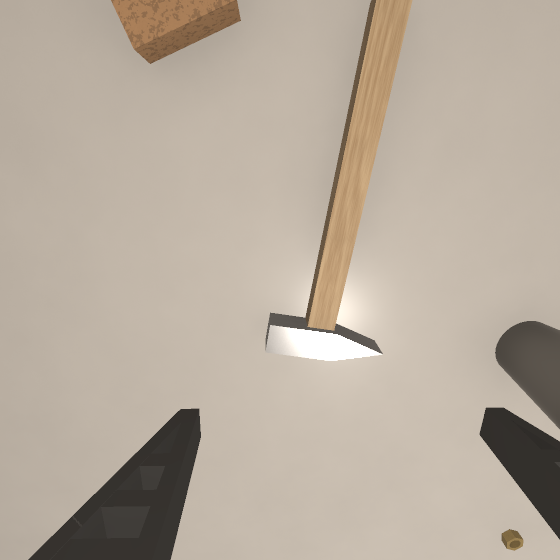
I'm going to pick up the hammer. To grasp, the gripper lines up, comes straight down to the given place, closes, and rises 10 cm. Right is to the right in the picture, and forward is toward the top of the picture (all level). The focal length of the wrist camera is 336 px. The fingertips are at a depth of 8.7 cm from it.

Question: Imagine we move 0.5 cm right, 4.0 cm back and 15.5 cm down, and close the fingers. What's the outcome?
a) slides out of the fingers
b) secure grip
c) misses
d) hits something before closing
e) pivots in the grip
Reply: b

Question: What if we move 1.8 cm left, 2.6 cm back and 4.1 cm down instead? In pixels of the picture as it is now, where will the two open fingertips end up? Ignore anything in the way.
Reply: [178, 404] and [364, 404]

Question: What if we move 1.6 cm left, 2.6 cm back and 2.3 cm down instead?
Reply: [172, 438] and [384, 436]
